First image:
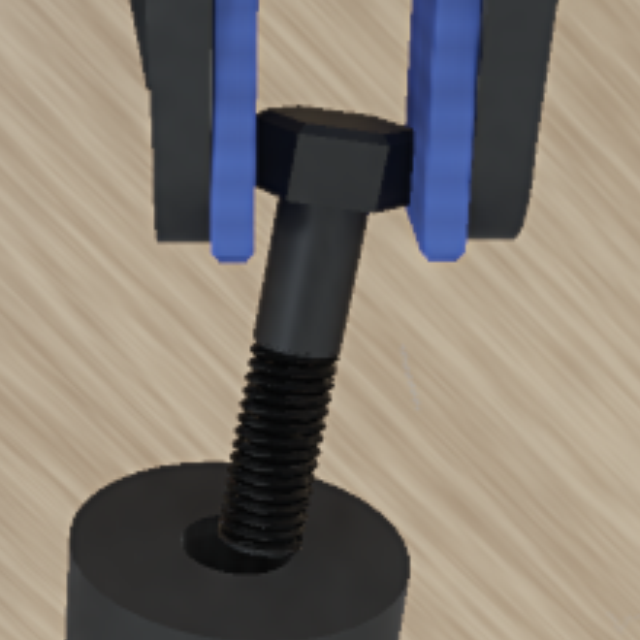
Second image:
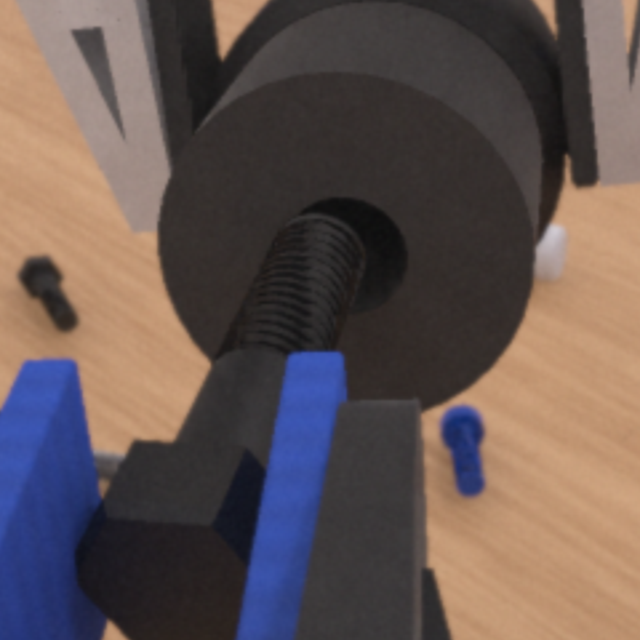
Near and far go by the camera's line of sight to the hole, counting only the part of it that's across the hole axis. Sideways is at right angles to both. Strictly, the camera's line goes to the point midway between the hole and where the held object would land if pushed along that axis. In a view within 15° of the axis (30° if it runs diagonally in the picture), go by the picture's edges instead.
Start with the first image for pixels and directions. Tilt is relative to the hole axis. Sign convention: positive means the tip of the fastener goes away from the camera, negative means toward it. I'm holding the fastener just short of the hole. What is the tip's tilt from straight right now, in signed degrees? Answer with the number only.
-10

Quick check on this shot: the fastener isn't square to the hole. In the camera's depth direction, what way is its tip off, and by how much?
Toward the camera, 10°

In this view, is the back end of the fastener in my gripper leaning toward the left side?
No

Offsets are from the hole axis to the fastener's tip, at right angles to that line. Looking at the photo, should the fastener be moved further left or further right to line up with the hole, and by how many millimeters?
Further left, 1 mm
